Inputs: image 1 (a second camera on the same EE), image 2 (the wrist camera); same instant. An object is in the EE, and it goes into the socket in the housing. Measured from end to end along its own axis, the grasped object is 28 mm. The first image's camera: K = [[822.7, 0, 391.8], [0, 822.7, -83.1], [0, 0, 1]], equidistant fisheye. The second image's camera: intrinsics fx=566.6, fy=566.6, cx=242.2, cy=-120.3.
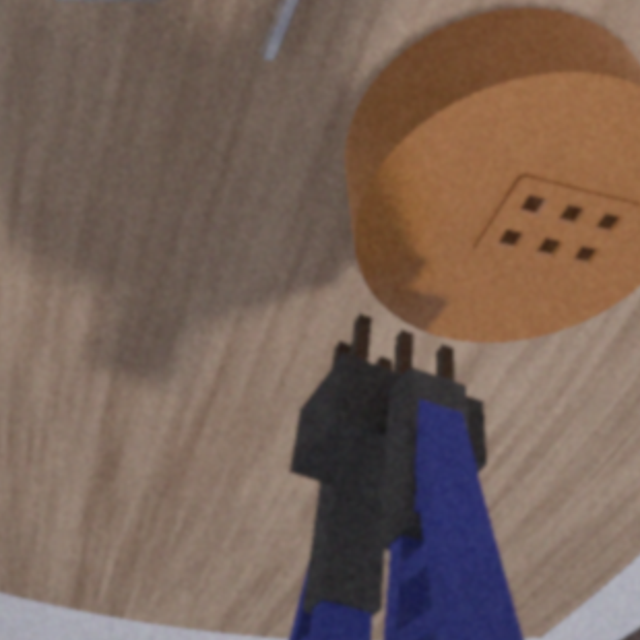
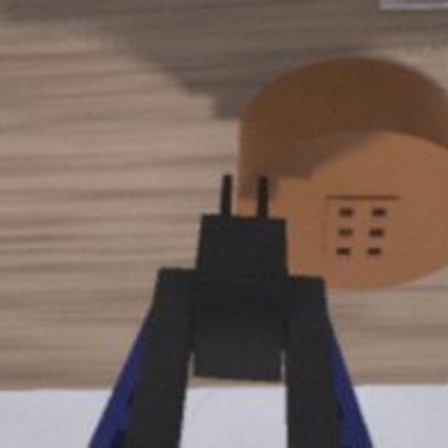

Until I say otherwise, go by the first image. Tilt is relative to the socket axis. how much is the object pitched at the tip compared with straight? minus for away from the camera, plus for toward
-6°
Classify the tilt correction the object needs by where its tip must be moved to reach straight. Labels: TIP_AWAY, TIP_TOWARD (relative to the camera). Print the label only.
TIP_TOWARD
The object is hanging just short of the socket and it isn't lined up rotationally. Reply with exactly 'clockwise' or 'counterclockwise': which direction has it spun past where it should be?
clockwise
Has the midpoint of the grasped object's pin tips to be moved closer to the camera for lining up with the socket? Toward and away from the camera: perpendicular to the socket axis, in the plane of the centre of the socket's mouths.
Yes
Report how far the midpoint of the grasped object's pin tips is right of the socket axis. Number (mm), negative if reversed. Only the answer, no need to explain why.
-33.6
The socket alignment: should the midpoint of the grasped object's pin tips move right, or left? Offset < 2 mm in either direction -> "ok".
Right
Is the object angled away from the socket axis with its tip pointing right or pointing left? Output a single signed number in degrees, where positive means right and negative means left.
8
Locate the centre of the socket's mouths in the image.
(560, 231)
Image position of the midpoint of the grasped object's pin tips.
(393, 348)
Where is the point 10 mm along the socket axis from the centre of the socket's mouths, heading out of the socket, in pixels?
(577, 270)
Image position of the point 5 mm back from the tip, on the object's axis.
(392, 368)
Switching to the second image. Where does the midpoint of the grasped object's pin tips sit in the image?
(244, 207)
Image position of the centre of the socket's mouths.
(360, 233)
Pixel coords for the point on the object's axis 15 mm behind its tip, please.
(241, 268)
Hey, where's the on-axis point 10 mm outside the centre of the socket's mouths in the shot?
(367, 275)
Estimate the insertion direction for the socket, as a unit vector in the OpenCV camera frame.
[0.03, -0.44, 0.90]
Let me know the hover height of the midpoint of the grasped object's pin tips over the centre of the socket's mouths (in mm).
7.0
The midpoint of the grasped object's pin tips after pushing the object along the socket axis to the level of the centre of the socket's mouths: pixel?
(245, 180)
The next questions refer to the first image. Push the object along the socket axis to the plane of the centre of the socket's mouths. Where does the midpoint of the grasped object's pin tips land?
(389, 320)
